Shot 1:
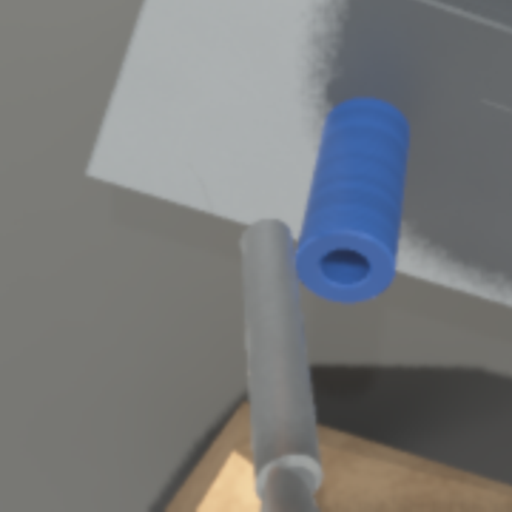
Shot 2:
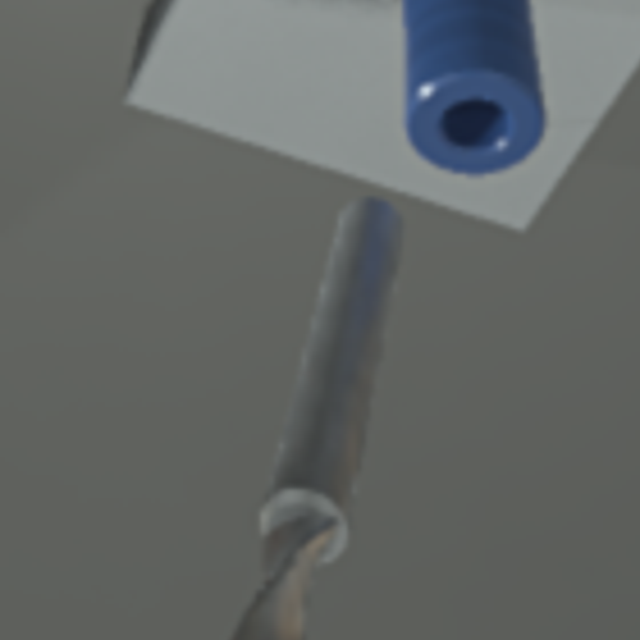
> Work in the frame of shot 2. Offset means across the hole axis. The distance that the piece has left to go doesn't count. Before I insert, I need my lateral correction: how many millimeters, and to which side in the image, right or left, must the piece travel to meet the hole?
9 mm, right

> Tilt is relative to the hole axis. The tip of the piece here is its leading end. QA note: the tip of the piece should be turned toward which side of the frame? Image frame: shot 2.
Left

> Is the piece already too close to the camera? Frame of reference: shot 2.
No

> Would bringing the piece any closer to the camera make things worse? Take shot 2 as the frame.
No

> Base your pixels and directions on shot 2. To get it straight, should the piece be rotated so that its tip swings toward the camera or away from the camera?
Toward the camera

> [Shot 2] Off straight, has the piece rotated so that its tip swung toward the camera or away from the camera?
Away from the camera

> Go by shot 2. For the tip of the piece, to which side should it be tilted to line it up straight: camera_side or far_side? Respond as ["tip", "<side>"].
["tip", "camera_side"]
